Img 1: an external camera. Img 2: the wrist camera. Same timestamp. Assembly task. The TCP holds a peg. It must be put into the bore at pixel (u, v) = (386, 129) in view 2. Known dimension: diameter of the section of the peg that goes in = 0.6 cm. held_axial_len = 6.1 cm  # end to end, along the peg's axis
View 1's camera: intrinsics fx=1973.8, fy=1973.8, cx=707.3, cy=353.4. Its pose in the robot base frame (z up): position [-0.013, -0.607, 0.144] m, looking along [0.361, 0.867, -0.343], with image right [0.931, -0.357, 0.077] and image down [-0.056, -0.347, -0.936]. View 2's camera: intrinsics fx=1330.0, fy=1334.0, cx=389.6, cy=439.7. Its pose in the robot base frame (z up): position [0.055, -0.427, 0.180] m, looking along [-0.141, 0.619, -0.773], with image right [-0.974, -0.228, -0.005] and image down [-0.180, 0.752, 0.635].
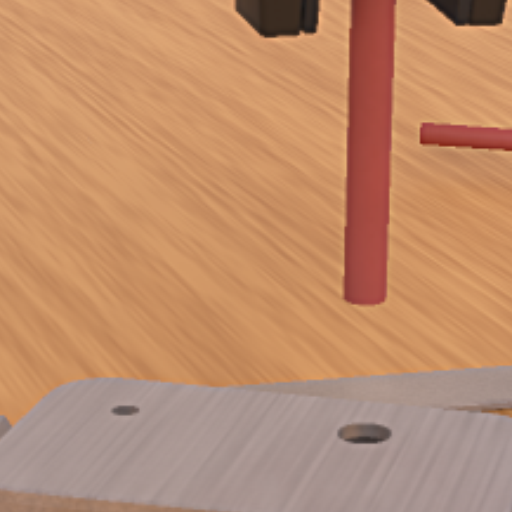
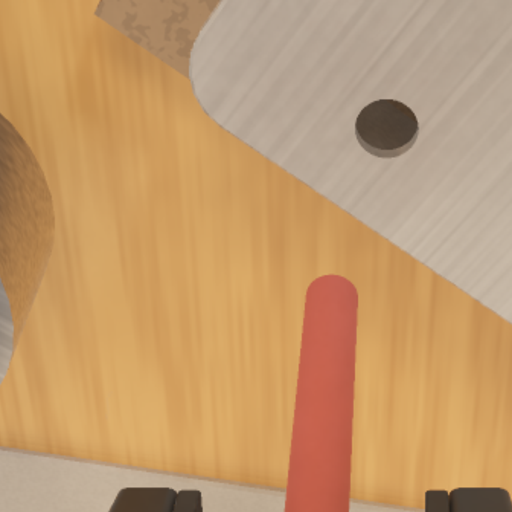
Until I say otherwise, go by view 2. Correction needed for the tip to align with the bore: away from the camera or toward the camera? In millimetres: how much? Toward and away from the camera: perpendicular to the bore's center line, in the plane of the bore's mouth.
Toward, 14.2 mm
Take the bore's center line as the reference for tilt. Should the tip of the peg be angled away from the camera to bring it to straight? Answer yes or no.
no
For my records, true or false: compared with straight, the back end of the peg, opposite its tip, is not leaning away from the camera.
True
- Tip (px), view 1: (364, 298)
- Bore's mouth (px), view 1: (364, 433)
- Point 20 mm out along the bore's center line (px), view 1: (367, 296)
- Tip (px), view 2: (332, 297)
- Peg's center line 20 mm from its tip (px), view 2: (324, 400)
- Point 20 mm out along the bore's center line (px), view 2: (385, 215)
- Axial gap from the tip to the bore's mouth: 14.5 mm
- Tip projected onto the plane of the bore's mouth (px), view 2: (336, 232)
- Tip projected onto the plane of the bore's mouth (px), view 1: (363, 392)
